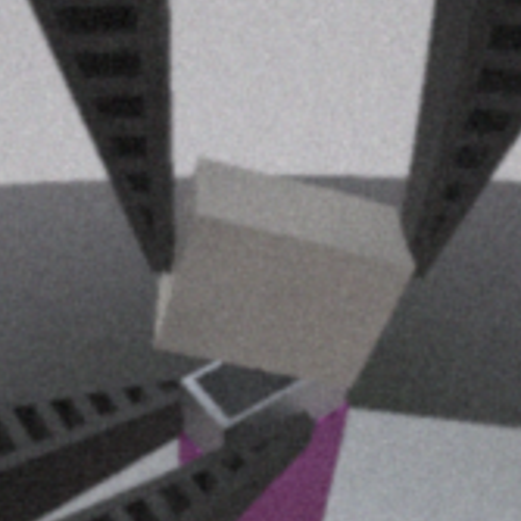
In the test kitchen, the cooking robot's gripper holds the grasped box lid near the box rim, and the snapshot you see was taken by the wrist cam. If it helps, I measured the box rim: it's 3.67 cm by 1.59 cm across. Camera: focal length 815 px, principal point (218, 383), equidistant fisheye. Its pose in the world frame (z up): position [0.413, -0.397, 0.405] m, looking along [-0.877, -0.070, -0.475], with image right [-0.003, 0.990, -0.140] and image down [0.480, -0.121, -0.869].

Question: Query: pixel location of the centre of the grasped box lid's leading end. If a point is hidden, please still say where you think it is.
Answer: (253, 335)
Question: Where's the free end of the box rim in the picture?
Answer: (269, 366)
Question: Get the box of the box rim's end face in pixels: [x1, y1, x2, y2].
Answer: [181, 311, 353, 428]
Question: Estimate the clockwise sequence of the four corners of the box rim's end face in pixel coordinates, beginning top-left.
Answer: (181, 380), (310, 311), (353, 353), (223, 428)
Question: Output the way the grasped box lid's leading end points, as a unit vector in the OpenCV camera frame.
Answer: [-0.27, 0.69, 0.67]
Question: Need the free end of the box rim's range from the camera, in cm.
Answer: 18.3 cm
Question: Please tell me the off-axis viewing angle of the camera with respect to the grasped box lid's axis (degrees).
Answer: 52°
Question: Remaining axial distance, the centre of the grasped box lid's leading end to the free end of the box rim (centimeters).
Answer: 1.3 cm
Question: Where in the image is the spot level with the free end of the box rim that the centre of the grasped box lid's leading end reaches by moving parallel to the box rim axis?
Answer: (250, 375)
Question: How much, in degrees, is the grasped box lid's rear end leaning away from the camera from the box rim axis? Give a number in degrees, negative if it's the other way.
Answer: 9
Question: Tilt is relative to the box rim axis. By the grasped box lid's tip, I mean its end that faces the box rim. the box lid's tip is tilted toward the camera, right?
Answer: yes
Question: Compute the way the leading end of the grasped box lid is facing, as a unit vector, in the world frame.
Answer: [-0.26, -0.40, -0.88]
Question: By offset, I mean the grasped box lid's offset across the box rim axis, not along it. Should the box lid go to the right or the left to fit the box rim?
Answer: It should go to the right.
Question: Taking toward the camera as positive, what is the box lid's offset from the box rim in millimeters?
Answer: 3 mm
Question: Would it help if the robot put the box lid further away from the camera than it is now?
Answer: Yes
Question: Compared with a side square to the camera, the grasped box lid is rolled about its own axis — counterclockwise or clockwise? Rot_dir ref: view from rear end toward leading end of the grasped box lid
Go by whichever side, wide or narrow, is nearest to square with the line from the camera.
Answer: counterclockwise
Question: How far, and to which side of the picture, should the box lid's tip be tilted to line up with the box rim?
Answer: 15° to the right
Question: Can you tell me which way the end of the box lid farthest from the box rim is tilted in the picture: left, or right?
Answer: Right
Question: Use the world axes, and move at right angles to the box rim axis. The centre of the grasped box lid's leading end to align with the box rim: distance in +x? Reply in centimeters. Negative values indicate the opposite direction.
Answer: -0.2
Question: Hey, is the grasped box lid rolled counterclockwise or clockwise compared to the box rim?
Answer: clockwise
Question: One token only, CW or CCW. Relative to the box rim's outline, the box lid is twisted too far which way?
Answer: CW
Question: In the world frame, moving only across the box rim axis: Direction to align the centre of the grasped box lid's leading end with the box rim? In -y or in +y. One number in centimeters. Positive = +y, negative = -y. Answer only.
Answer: 0.4
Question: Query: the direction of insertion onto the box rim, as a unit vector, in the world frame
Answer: [-0.39, -0.14, -0.91]
